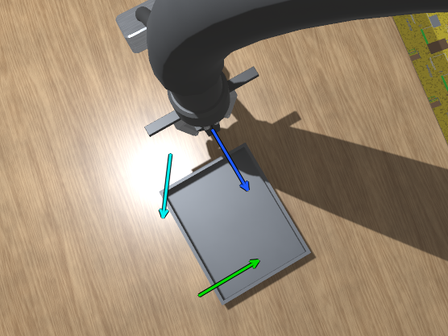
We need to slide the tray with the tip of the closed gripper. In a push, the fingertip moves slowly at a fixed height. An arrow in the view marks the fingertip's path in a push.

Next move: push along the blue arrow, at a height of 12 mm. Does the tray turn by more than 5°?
Yes
